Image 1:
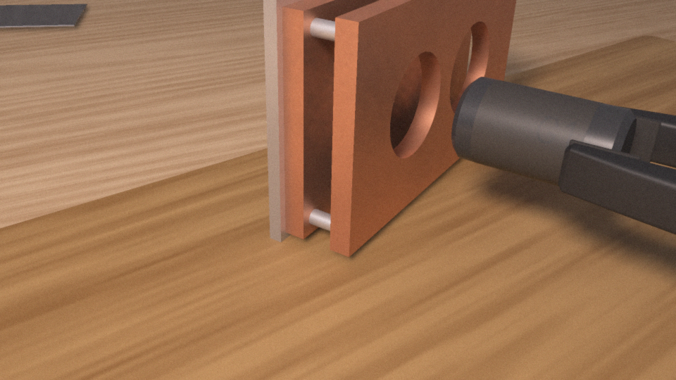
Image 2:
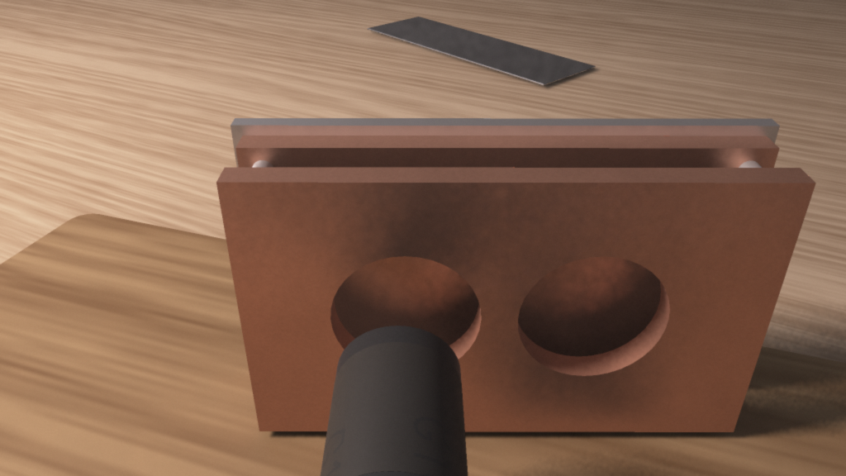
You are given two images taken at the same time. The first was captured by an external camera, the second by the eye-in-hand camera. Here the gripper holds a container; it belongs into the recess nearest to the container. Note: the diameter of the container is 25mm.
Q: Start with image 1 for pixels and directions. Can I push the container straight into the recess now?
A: Yes. It's lined up and straight, so guide it straight in.
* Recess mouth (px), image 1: [416, 105]
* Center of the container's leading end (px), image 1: [466, 116]
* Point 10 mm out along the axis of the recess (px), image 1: [445, 113]
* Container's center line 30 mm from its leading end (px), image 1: [566, 141]
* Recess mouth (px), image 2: [405, 319]
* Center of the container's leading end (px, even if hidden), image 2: [399, 367]
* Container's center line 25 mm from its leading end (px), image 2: [395, 466]
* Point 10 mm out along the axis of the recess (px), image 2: [404, 348]
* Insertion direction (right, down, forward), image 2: [0.00, -0.52, 0.85]
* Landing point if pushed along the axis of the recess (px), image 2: [401, 315]
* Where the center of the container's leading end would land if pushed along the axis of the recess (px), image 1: [415, 103]
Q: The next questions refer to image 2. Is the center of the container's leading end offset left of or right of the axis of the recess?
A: Left
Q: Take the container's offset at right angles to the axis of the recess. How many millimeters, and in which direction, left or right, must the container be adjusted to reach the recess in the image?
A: 1.0 mm, right
